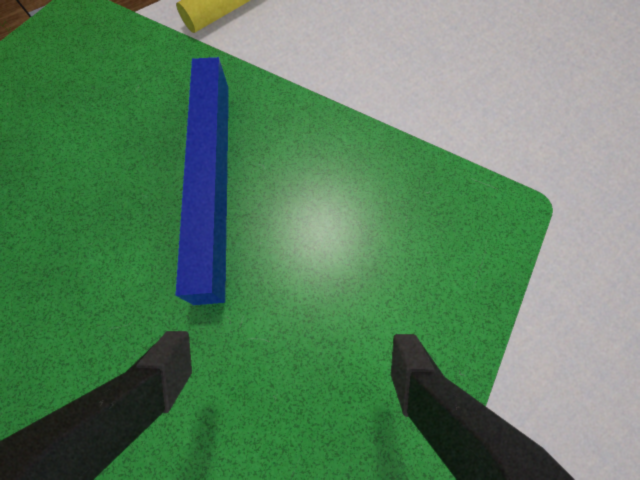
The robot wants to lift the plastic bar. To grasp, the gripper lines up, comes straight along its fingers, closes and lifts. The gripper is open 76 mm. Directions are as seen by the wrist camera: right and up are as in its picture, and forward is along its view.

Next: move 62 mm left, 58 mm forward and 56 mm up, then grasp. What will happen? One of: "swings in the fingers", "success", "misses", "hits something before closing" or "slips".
success

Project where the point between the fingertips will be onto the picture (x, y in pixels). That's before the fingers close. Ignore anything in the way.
(187, 216)
